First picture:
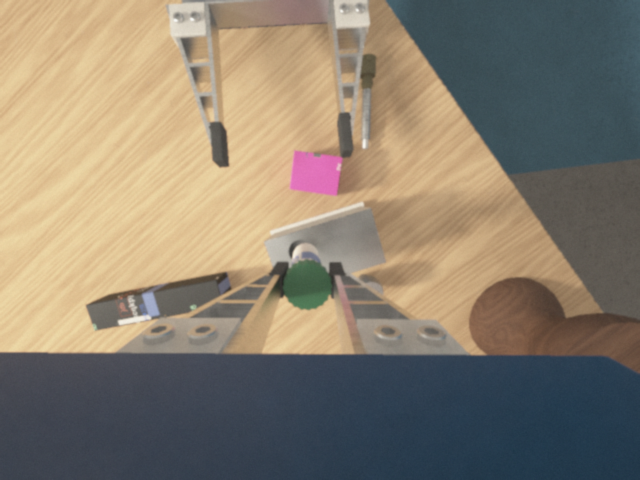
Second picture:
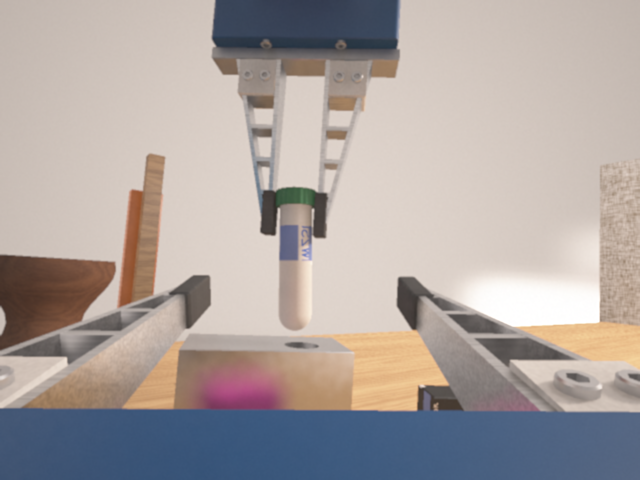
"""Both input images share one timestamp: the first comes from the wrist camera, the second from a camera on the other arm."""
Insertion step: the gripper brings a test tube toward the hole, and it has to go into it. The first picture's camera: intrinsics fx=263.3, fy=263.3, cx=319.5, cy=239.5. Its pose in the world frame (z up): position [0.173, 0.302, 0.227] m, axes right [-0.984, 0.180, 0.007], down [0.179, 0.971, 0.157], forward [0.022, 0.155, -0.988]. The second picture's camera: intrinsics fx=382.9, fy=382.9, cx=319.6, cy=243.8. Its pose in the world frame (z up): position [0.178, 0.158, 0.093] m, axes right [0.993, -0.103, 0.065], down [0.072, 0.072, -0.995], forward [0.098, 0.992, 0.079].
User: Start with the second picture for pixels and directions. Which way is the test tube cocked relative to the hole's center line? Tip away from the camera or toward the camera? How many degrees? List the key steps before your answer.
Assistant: If it were straight, the test tube would be seen about 82° from end-on
It's seen about 82° from end-on
Its tail end leans 82 - 82 = 0°
Answer: 0 degrees

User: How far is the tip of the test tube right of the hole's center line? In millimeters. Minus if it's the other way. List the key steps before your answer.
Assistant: Tip at (294, 330), hole at (301, 345)
Gap along the axis ≈ 6.4 mm
Pushed straight in, it lands at (293, 344)
Its miss has a component of 7.7 px left
Scale that way ≈ 2.22 px/mm
Offset = 7.7 / 2.22 = 3.5 mm
Answer: -3.5

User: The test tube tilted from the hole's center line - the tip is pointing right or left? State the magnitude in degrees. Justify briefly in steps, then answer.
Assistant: Tip at (294, 330)
50 mm back along its center line: (295, 220)
If it were straight, that would be at (302, 220)
The difference has a component of 6.4 px left
At about 2.17 px/mm, that's 6.4 / 2.17 = 2.9 mm
Its tail end leans asin(2.9 / 50) = 3° that way, so its tip points right
Answer: 3 degrees right
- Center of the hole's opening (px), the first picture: (300, 251)
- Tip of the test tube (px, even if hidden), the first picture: (305, 253)
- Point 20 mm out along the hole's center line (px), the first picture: (298, 258)
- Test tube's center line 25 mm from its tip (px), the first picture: (306, 262)
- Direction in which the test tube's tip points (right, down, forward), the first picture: [-0.07, -0.15, 0.99]
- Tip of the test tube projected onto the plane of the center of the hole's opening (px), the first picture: (306, 251)

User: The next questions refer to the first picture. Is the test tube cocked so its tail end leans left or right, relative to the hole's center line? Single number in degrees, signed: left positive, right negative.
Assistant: -3

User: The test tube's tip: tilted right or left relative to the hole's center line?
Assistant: Left
